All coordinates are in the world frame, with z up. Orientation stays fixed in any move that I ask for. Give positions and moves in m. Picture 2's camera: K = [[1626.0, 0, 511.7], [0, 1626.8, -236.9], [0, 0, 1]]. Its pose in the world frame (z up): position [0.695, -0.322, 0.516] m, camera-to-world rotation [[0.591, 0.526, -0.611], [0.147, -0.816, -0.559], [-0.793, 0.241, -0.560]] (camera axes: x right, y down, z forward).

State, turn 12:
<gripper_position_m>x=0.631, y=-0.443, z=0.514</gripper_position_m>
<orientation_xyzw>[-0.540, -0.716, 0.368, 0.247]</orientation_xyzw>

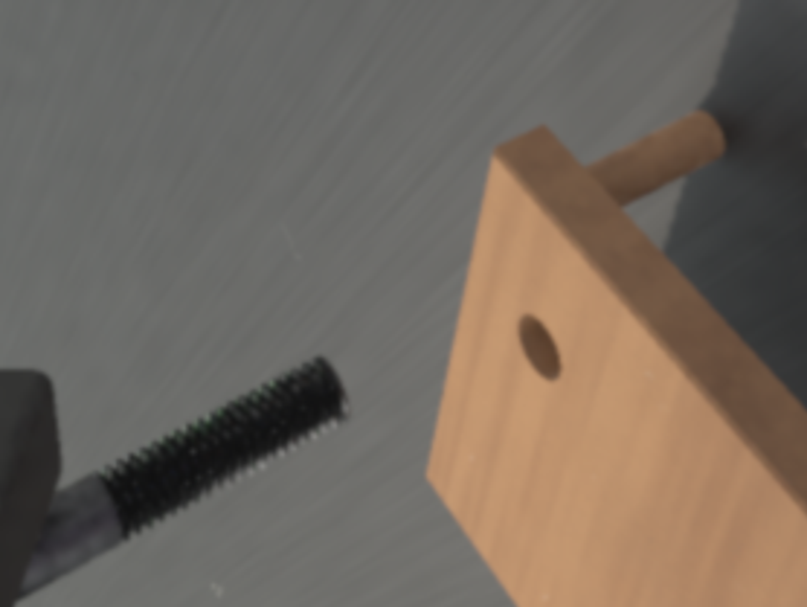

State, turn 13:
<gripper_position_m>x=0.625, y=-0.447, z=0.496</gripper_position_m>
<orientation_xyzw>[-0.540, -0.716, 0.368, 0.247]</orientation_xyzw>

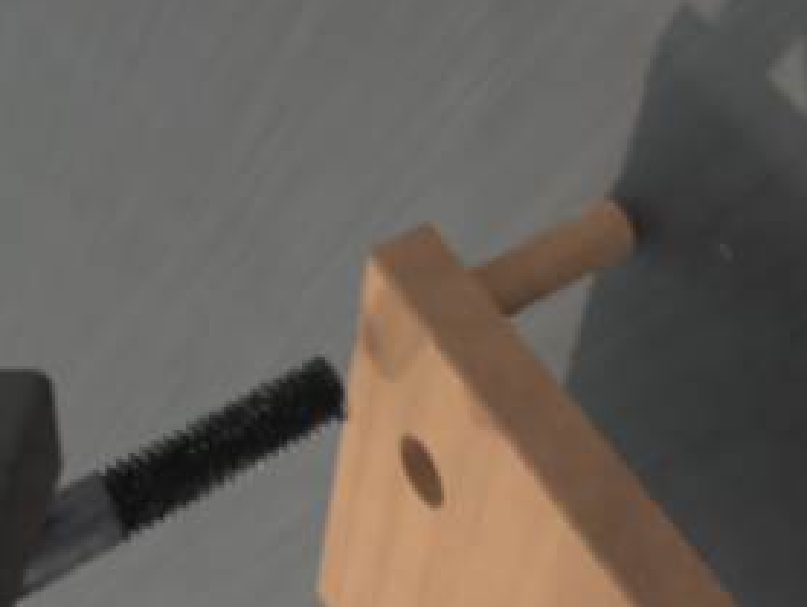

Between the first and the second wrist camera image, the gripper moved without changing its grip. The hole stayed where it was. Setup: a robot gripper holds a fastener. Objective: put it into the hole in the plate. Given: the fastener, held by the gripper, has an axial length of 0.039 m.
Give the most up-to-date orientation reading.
[-0.540, -0.716, 0.368, 0.247]
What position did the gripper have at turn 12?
x=0.631, y=-0.443, z=0.514
